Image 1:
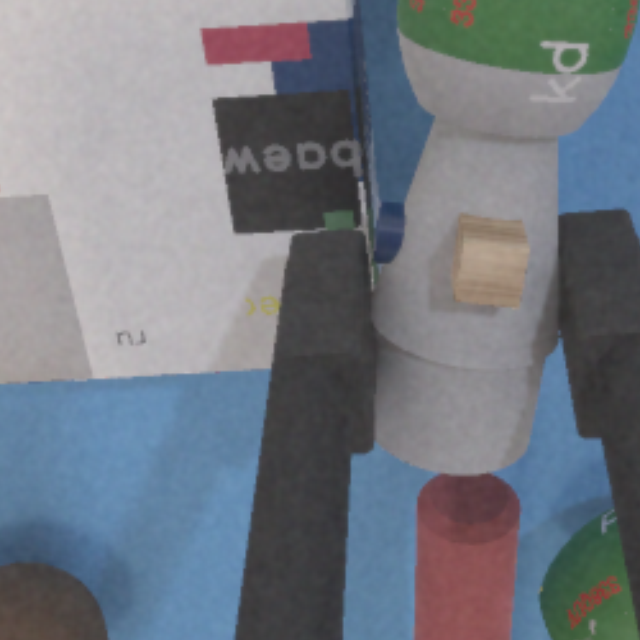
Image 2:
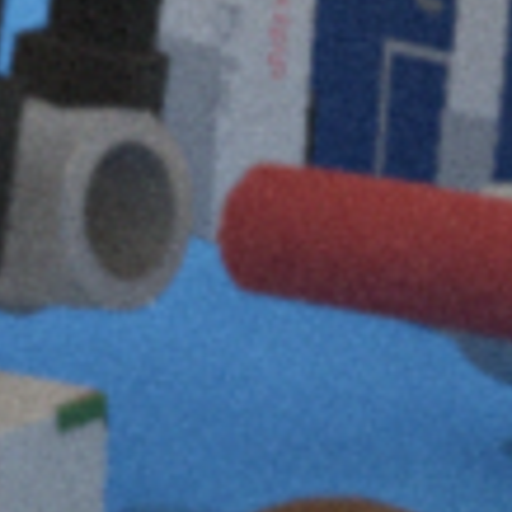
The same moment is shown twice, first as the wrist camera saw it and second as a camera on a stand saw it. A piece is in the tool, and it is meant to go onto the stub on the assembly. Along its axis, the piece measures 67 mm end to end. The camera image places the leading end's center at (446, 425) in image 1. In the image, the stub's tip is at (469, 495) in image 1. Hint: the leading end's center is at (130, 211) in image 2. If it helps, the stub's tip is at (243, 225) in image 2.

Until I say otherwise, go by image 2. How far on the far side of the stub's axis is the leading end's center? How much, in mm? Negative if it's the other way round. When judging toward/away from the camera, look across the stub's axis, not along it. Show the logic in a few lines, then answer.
Image 2: leading end at (130, 211), stub at (243, 225)
Image 1: leading end at (446, 425), stub at (469, 495)
Let g be the gap along the axis, d the offset away from image 2's camera, and s the offset downward in image 2
s ≈ 0.5 mm
In image 2 it looks 11.4 mm out along the axis: 0.86 g - 0.51 d = 11.4
In image 1 it looks -3.2 mm across the axis (right is positive): 0.96 d - 0.29 s = -3.2
Solving: g = 11.4 mm, d = -3.2 mm
Final answer: -3.2
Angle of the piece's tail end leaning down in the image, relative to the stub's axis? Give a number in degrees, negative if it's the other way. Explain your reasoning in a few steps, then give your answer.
Leading end at (130, 211)
10 mm back along its center line: (56, 209)
If it were straight, that would be at (49, 197)
The difference has a component of 10.2 px down in the image
At about 9.74 px/mm, that's 10.2 / 9.74 = 1.0 mm
Its tail end leans asin(1.0 / 10) = 6° that way, so its leading end points up in the image
Final answer: 6
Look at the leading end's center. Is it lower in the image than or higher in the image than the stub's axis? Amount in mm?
0.5 mm lower
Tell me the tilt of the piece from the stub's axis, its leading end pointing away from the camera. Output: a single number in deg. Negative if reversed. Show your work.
Leading end at (130, 211)
10 mm back along its center line: (56, 209)
If it were straight, that would be at (49, 197)
The difference has a component of 7.9 px away from the camera
At about 5.52 px/mm, that's 7.9 / 5.52 = 1.4 mm
Its tail end leans asin(1.4 / 10) = 8° that way, so its leading end points toward the camera
Final answer: -8
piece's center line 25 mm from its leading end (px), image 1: (477, 238)
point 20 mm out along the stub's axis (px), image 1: (475, 368)
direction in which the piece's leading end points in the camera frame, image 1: [-0.13, 0.93, 0.33]
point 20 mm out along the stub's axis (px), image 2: (78, 197)
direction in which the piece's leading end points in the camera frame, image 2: [0.72, 0.04, -0.70]
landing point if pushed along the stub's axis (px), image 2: (226, 227)
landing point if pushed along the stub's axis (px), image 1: (443, 495)
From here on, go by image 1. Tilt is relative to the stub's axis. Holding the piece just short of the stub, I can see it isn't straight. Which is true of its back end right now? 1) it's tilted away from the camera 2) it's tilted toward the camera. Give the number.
1
